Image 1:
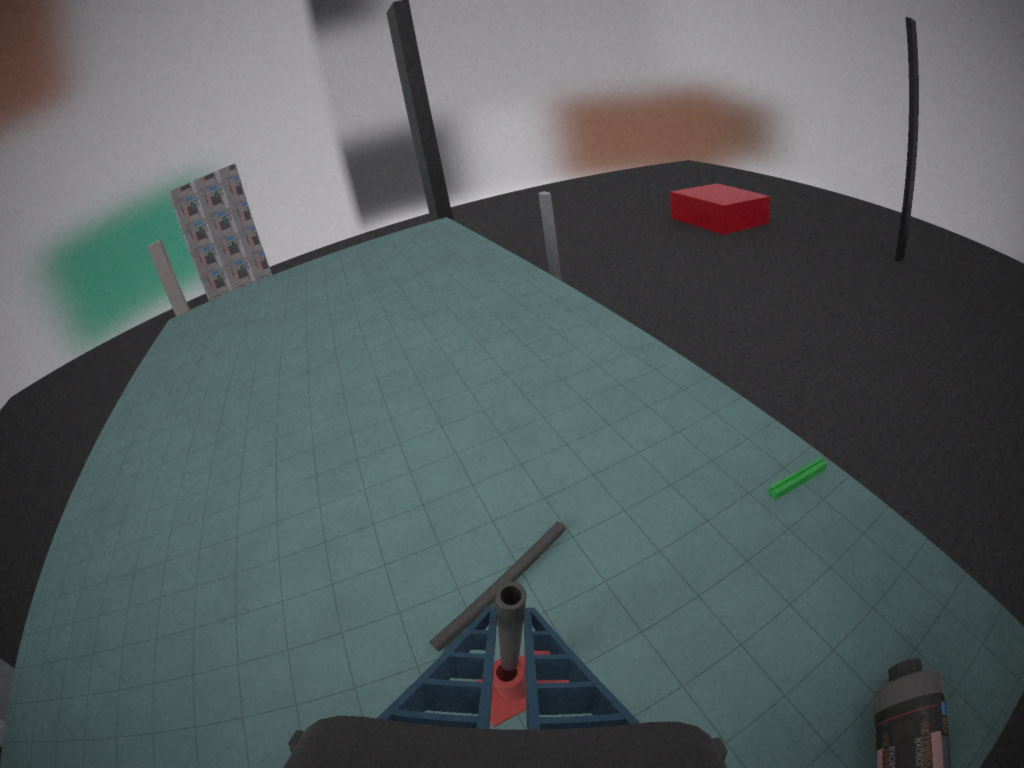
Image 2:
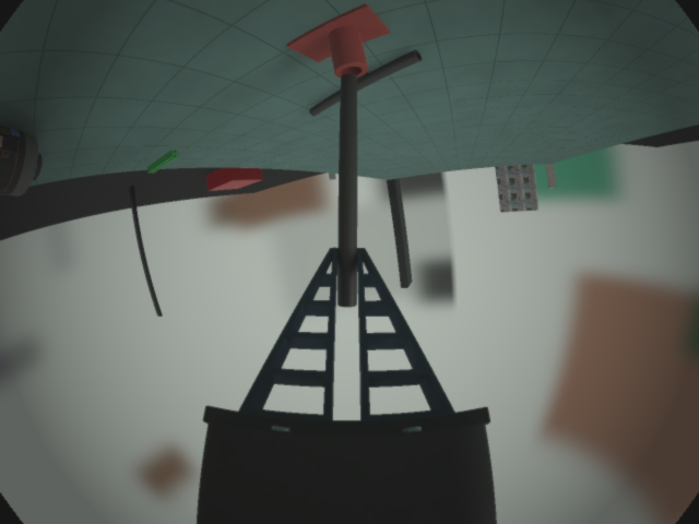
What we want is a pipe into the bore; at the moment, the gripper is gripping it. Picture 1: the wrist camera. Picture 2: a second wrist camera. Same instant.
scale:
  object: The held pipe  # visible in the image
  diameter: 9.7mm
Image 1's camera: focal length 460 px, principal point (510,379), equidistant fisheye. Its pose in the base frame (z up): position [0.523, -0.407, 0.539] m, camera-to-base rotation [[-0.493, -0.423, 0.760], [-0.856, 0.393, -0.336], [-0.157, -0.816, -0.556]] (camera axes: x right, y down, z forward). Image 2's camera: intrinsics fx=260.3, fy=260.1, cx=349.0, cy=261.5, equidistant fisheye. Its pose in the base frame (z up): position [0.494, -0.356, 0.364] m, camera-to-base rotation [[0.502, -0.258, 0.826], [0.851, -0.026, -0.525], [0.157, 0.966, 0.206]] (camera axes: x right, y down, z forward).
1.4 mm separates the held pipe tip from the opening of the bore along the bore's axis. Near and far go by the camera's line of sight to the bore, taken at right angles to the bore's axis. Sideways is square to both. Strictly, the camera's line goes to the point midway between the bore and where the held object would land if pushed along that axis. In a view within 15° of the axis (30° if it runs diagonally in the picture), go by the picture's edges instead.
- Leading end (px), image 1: (509,662)
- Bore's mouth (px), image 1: (506,672)
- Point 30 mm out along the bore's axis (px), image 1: (497,653)
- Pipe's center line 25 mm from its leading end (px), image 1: (509,654)
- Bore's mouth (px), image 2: (351,71)
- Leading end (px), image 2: (348,78)
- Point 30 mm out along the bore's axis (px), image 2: (360,116)
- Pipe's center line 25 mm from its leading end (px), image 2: (348,111)
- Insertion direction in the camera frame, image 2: [-0.16, -0.97, -0.21]
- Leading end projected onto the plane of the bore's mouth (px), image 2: (348,76)
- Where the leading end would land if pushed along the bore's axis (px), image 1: (510,663)
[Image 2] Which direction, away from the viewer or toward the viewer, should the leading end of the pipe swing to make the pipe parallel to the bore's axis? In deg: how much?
Toward, 12°
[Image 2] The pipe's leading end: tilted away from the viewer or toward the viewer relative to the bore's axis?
Away
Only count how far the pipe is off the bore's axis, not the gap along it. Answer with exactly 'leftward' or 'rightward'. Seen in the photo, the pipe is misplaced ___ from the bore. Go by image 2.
leftward
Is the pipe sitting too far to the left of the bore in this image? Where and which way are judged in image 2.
Yes
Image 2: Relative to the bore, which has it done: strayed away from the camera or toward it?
away
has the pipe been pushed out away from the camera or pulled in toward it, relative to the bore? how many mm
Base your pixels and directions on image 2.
pushed out away from the camera, 5 mm
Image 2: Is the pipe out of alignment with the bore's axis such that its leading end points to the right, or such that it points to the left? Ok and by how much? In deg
Right, 8°
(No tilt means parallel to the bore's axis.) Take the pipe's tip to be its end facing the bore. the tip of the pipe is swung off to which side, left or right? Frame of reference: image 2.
right
